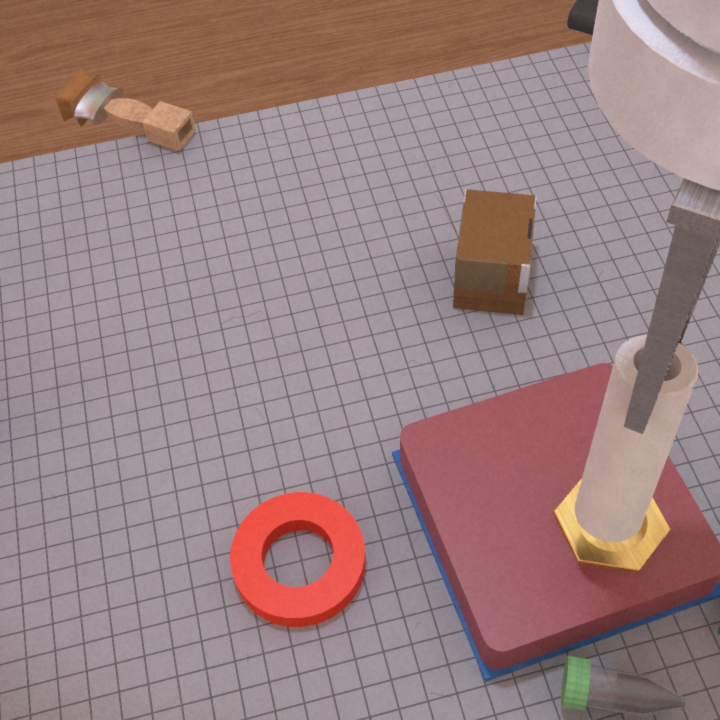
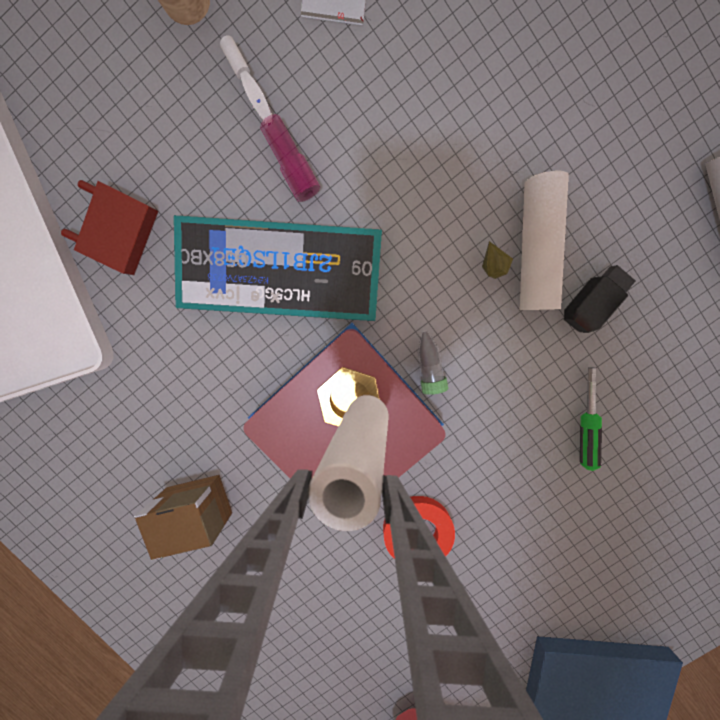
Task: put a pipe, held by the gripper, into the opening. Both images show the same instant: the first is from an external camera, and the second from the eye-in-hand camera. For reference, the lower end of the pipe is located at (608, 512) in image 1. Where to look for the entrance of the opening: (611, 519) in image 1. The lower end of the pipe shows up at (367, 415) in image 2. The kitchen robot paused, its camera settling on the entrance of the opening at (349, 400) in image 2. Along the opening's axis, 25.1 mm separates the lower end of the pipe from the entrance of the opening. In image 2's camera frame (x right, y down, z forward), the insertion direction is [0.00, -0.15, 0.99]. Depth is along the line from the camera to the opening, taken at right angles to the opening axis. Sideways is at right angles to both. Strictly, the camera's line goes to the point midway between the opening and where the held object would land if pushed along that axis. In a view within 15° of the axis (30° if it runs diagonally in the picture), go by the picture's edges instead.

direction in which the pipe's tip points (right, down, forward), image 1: [0.01, 0.65, 0.76]
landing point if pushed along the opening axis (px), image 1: (598, 541)
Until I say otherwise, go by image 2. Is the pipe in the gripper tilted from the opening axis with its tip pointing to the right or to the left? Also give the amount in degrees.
right, 7°
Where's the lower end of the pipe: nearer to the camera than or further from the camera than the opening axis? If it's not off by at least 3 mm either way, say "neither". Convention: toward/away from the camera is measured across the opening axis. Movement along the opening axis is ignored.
neither
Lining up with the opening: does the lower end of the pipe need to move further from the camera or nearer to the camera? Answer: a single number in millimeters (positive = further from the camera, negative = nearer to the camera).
-2.1
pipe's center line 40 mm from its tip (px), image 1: (629, 447)
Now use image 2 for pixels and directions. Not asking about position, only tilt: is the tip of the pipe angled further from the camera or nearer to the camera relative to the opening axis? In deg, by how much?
nearer, 1°
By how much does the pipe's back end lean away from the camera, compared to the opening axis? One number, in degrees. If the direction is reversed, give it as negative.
1
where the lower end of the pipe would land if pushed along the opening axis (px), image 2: (366, 403)
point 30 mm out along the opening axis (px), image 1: (625, 483)
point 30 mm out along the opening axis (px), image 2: (348, 414)
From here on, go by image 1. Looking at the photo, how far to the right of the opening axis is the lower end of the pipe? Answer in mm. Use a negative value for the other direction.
-1.9
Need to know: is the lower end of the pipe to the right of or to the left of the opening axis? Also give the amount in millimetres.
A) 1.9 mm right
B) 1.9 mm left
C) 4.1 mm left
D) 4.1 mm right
B
